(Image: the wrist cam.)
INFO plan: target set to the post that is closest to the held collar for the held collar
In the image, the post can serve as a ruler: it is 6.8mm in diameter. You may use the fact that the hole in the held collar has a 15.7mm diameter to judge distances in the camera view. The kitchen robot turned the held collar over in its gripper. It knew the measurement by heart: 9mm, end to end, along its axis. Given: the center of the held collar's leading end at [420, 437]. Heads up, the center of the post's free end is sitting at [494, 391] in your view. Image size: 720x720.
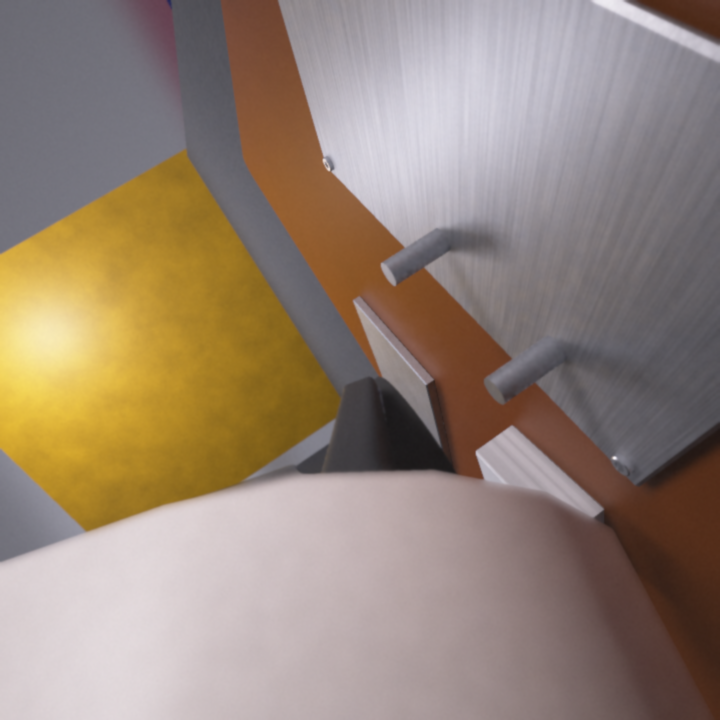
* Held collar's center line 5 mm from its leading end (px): [401, 450]
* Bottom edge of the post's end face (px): [503, 404]
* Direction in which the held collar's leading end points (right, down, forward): [0.83, -0.55, 0.12]
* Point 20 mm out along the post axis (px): [418, 444]
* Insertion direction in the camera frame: [0.83, -0.55, 0.12]
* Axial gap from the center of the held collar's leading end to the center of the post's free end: 18.7 mm
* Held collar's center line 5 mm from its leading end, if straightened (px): [401, 450]
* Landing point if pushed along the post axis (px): [490, 388]
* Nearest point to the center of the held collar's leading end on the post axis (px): [423, 440]
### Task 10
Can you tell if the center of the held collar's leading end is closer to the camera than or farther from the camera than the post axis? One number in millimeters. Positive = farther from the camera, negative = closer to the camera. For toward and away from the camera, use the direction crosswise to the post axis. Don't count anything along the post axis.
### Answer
+0.8
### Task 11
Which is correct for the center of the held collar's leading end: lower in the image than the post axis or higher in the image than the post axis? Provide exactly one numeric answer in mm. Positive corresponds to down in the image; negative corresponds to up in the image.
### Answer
-1.0
